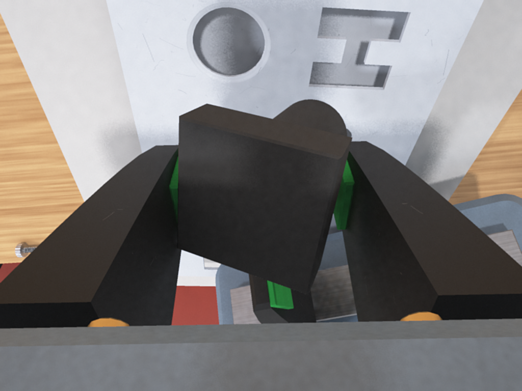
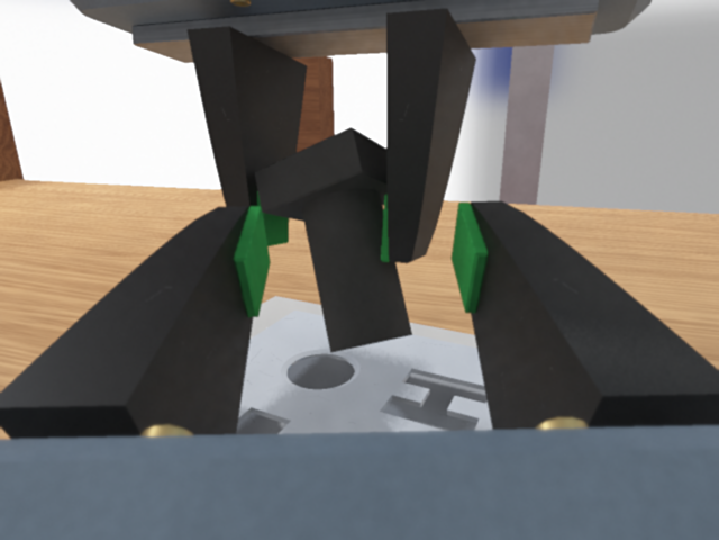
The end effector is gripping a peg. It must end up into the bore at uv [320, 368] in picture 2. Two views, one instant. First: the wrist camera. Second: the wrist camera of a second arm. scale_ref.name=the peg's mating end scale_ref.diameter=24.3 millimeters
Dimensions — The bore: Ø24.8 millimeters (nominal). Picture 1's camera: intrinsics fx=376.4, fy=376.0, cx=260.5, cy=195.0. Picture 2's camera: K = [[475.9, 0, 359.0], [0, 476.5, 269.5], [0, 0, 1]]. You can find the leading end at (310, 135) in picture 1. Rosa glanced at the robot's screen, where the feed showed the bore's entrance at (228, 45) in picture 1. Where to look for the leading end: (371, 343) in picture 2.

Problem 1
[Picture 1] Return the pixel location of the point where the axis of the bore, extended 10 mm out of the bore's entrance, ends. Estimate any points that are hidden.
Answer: (227, 60)
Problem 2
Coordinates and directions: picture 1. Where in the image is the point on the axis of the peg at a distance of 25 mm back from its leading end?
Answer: (288, 160)
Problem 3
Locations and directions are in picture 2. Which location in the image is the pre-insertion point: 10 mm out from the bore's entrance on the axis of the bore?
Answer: (320, 343)
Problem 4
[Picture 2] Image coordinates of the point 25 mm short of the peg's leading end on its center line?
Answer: (353, 261)
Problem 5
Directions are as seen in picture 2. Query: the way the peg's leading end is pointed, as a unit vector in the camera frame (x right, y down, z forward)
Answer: [0.21, 0.96, -0.16]
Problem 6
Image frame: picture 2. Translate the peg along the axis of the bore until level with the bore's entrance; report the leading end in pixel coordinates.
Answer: (371, 416)
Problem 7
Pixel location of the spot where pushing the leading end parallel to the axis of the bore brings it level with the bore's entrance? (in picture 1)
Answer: (304, 94)
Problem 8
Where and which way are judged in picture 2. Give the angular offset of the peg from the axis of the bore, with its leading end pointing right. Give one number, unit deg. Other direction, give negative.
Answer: +10.7
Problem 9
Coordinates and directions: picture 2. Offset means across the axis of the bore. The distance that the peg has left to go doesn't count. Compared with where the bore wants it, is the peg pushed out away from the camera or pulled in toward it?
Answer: Pulled in
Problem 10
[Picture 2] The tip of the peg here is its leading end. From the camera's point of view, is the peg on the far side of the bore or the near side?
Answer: The near side
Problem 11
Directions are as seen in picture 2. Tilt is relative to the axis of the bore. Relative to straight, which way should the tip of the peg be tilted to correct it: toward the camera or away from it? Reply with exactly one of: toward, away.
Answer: away
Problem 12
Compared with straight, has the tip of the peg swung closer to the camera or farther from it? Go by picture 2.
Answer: closer
